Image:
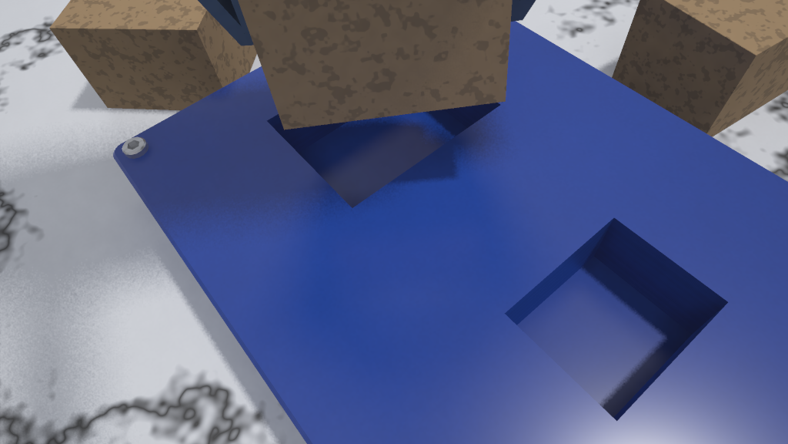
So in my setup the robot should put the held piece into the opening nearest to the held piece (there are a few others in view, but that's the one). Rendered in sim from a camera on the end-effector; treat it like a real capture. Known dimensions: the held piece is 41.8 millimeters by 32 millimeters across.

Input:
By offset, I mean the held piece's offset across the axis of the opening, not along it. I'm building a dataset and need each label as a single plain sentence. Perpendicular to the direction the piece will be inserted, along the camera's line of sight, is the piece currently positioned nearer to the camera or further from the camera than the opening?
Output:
It is positioned nearer to the camera.
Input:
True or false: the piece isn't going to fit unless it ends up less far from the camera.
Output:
False
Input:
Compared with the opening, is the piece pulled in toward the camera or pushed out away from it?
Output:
Pulled in
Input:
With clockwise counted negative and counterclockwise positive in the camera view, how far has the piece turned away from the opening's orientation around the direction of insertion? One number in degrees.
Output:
-36°
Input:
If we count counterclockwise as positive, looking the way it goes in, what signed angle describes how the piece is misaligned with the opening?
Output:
-36°
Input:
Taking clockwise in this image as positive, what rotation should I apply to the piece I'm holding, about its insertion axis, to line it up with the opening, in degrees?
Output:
-36°
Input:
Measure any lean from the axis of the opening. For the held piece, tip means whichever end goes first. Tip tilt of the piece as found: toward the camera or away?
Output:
As found, the tip is tilted 7° toward the camera.
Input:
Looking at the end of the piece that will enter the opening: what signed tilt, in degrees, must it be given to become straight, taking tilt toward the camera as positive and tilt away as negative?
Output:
-7°
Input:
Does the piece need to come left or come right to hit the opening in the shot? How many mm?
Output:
Left, 2.6 mm
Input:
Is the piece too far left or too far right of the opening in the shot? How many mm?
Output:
Right, 2.6 mm
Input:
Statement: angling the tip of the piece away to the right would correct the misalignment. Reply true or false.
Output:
false
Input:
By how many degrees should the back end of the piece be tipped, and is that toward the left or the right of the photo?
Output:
2°, toward the right.
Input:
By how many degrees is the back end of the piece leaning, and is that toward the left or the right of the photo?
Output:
2°, toward the left.
